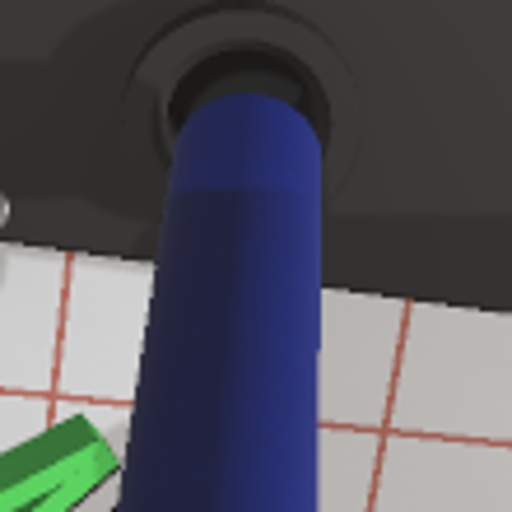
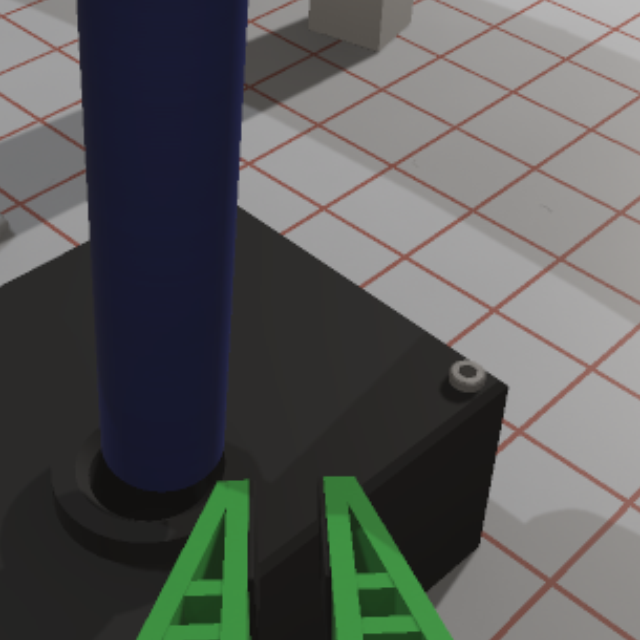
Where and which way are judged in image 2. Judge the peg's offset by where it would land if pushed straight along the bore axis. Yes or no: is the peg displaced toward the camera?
Yes
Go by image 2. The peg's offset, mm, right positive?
2.1 mm
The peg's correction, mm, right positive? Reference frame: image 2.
-2.1 mm
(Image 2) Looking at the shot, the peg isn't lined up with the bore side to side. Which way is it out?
Right
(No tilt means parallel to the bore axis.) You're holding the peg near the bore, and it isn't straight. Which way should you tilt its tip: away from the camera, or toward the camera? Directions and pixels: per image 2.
toward
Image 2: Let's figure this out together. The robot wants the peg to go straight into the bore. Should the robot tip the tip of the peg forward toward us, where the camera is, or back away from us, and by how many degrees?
Forward toward us, 7 degrees.
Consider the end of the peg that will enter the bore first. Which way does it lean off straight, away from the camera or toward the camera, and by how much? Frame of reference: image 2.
Away from the camera, 7°
